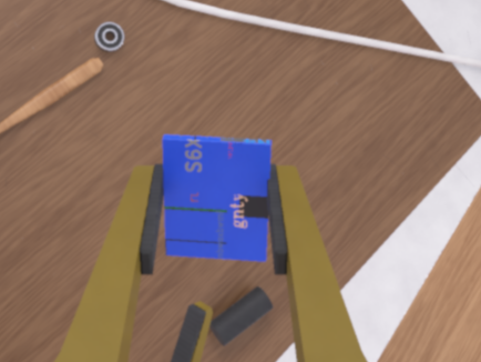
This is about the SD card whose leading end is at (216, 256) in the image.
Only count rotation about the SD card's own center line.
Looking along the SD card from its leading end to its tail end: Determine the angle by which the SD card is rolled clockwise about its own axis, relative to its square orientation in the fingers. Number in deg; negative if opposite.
-5

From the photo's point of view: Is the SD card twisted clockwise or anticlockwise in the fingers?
Clockwise

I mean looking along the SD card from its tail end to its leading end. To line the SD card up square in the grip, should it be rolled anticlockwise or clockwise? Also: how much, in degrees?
5° anticlockwise

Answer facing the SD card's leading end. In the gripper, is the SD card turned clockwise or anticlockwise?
Anticlockwise
